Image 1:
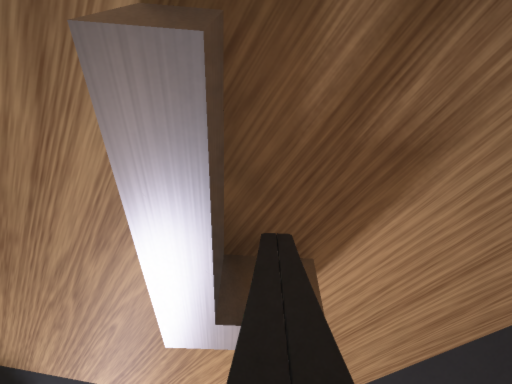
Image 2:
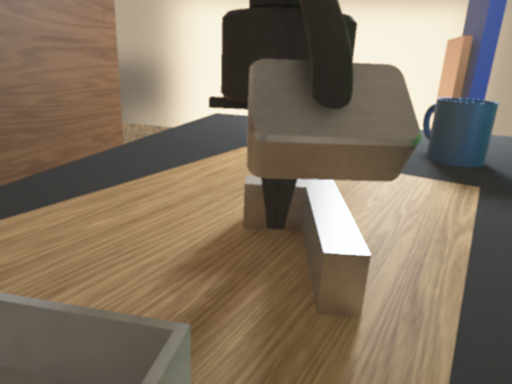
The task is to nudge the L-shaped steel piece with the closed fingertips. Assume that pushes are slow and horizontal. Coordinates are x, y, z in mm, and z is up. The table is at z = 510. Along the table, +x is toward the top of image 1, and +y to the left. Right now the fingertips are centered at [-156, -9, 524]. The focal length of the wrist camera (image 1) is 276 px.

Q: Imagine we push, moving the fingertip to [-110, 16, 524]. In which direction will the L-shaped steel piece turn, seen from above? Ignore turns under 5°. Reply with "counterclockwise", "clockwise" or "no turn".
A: counterclockwise

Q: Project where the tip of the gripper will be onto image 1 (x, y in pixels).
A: [191, 119]

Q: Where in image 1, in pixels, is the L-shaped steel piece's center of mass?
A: [213, 246]

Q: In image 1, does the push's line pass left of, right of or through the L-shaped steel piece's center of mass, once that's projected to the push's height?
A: Right of it

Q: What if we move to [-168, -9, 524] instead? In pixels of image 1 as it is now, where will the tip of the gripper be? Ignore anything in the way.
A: [274, 257]

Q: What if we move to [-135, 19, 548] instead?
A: [175, 248]
